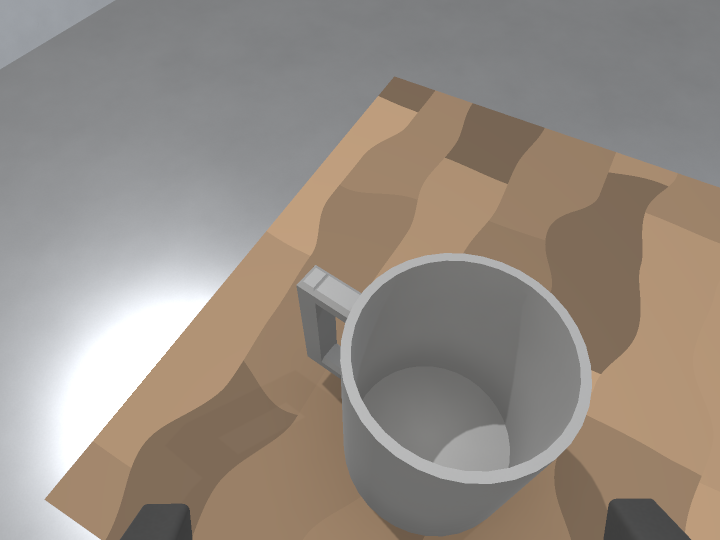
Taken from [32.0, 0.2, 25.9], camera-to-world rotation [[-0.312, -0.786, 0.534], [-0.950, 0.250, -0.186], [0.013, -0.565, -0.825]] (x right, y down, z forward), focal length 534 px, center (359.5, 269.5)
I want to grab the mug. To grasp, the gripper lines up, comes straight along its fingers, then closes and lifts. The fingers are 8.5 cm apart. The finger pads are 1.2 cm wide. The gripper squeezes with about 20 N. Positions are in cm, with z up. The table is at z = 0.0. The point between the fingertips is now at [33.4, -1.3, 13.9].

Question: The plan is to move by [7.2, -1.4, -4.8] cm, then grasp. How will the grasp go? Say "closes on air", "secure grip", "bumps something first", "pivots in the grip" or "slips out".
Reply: secure grip
